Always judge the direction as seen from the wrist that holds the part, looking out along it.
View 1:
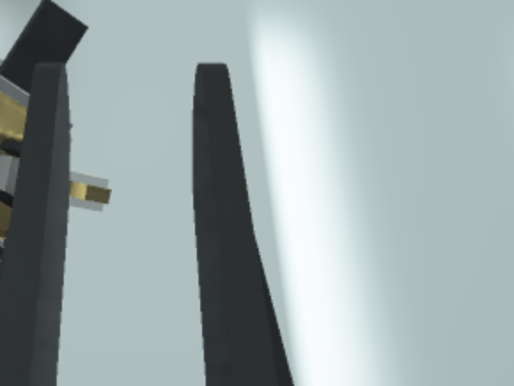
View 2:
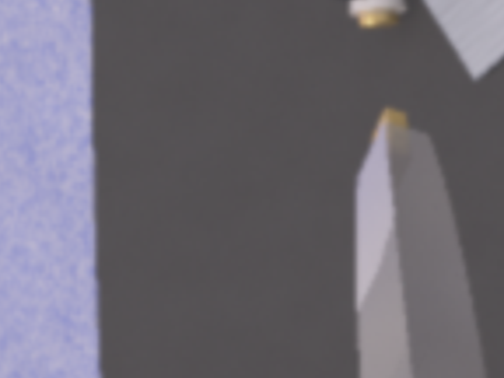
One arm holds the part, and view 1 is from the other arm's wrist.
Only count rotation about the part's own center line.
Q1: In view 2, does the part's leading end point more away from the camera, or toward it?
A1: Away
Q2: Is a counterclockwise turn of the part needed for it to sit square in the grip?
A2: Yes
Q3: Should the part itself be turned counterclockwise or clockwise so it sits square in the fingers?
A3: Counterclockwise
